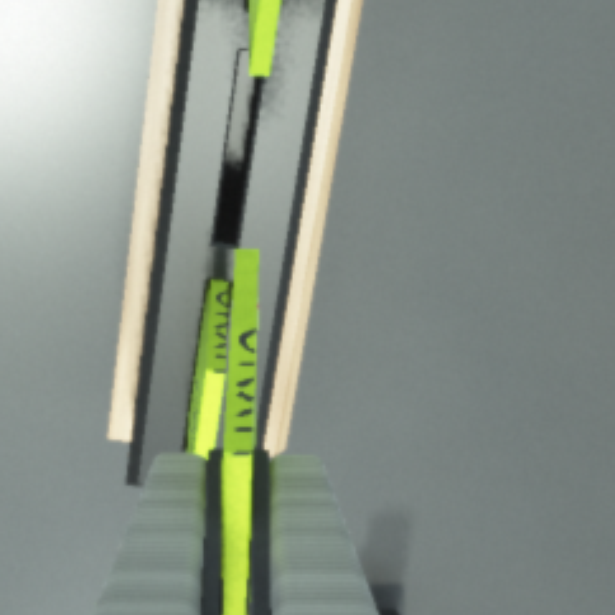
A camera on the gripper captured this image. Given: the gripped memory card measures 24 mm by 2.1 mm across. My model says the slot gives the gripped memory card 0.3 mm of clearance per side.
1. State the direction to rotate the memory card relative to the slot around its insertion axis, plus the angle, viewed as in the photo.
clockwise, 6.6°
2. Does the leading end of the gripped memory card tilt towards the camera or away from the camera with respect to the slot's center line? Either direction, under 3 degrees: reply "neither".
neither
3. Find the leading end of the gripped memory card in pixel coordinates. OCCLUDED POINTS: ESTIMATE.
[245, 361]
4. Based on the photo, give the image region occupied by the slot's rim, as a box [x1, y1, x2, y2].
[213, 51, 264, 246]
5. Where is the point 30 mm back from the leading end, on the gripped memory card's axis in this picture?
[235, 566]
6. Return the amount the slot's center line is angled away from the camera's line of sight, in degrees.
25.5 degrees
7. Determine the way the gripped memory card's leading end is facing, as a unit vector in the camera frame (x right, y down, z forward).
[-0.01, -0.48, 0.88]
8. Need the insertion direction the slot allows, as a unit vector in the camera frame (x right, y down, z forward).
[-0.03, -0.48, 0.87]
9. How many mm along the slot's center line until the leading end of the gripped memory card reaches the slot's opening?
44.9 mm
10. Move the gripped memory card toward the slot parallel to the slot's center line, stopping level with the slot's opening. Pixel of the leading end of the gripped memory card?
[247, 152]
